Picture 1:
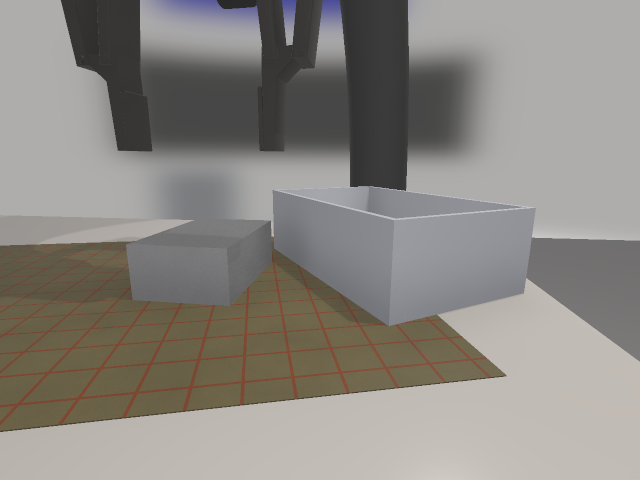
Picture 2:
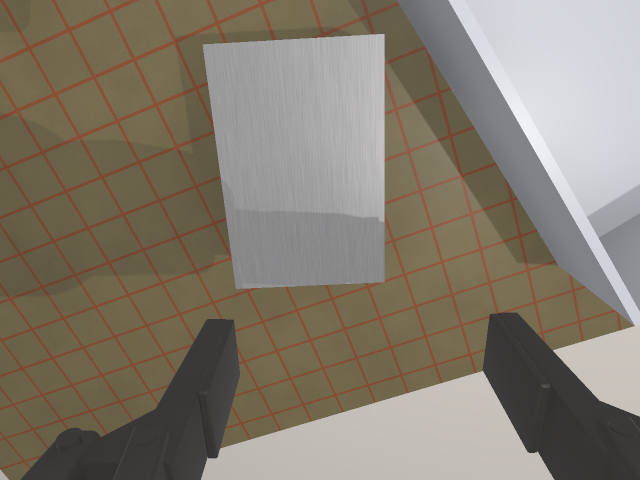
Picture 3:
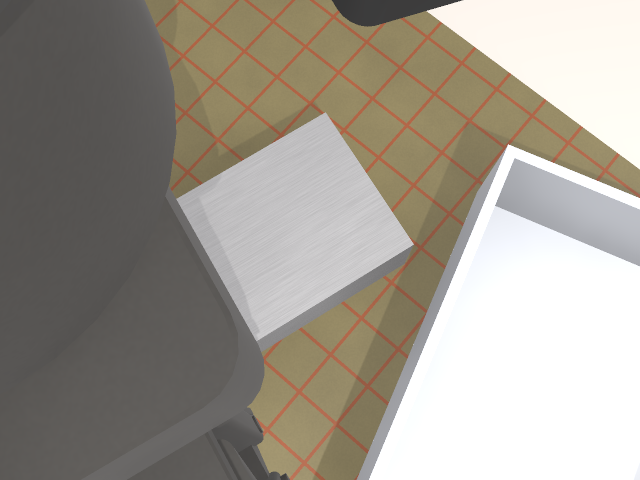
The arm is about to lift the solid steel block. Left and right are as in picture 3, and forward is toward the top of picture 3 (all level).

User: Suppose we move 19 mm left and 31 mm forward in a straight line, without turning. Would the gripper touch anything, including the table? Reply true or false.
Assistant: false
